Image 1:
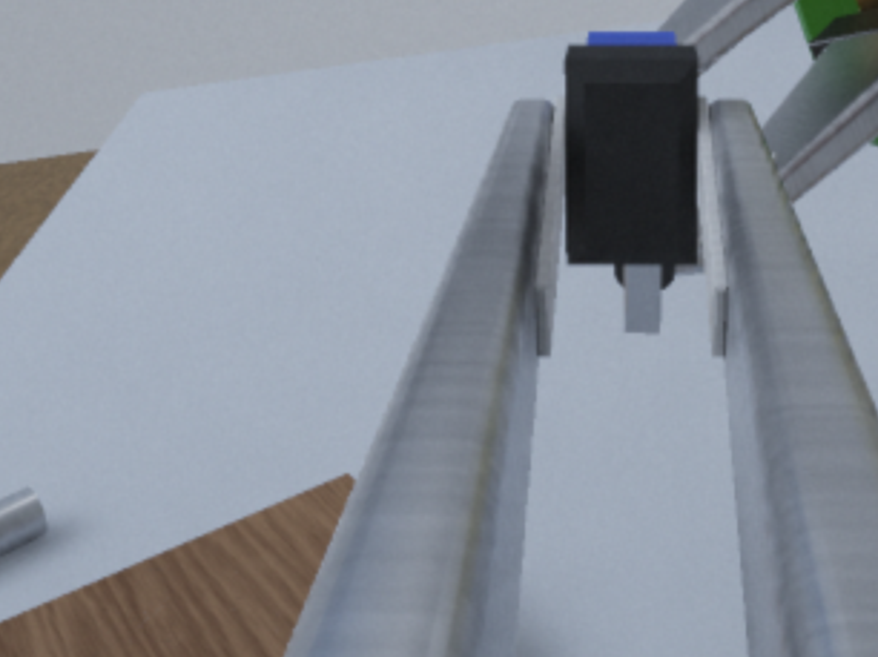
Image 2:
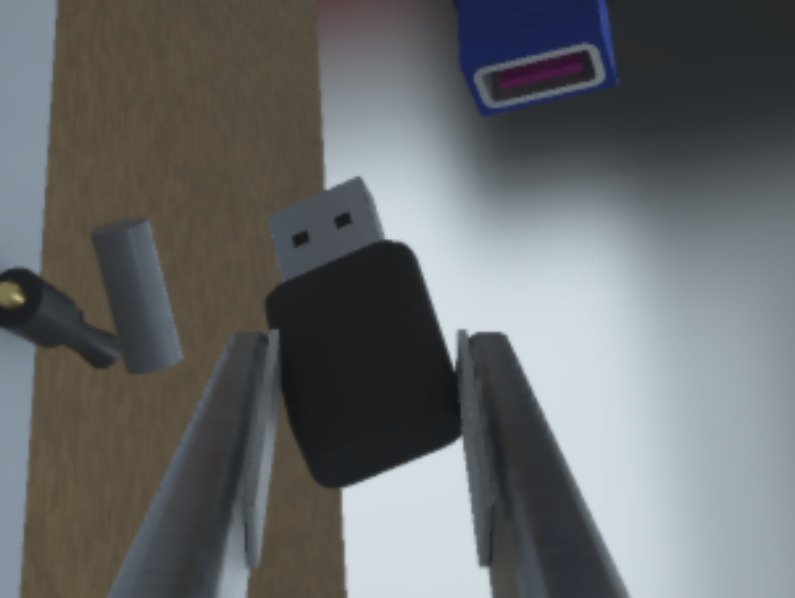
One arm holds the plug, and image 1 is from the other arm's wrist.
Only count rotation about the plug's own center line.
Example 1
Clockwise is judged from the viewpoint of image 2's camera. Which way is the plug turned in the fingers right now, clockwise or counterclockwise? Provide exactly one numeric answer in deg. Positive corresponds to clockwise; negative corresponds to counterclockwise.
-21.6
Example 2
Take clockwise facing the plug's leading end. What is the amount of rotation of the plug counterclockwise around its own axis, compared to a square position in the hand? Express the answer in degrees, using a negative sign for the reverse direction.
-21.6
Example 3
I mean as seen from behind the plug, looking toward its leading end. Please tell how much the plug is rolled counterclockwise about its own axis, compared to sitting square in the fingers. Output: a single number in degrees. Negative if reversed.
+21.6
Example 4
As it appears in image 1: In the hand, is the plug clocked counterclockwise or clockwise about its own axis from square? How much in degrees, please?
21.6 degrees clockwise
